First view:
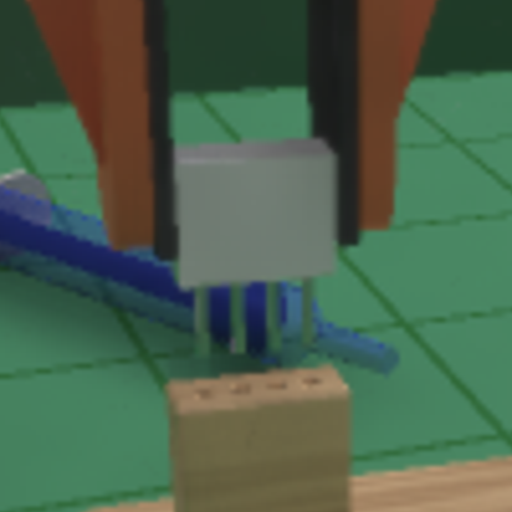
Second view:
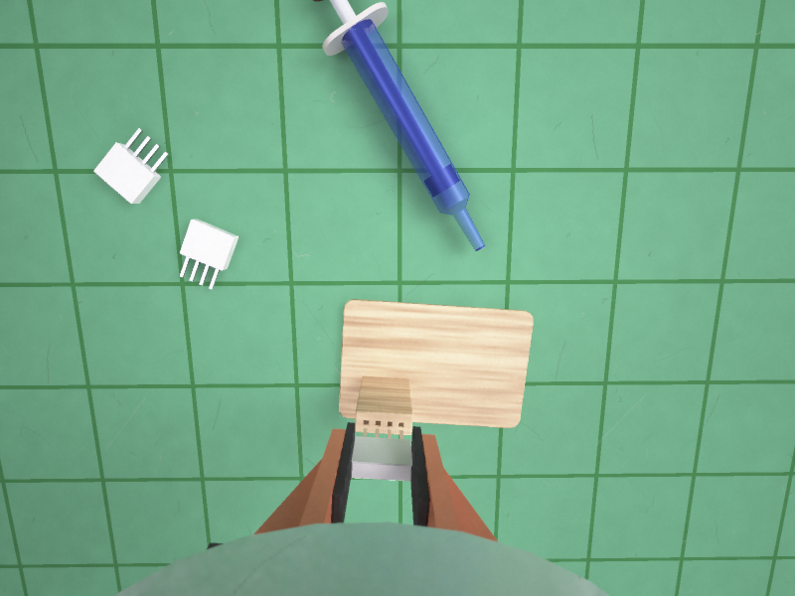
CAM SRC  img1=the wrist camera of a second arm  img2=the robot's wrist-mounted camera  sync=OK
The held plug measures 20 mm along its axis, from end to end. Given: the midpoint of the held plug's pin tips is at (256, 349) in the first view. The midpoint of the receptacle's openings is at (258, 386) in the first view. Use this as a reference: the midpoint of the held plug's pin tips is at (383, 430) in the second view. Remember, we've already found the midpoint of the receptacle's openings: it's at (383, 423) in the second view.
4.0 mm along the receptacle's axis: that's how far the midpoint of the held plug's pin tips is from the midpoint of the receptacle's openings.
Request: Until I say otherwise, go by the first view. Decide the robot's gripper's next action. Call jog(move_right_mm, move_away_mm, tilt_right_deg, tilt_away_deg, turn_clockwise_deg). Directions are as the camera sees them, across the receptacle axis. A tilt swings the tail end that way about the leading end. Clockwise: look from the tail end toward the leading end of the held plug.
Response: jog(0.0, 0.0, 0, 0, 0)

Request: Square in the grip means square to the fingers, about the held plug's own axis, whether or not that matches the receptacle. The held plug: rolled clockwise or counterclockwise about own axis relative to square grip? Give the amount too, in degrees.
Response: 0°

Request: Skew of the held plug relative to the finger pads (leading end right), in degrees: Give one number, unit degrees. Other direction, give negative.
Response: 0
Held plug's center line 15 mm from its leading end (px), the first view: (251, 204)
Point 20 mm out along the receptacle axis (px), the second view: (381, 461)
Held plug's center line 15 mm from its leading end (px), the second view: (382, 459)
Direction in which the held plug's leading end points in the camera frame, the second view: [-0.01, -0.20, 0.98]
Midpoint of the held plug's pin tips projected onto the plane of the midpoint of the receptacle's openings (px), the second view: (383, 423)
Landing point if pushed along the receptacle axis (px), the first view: (258, 386)
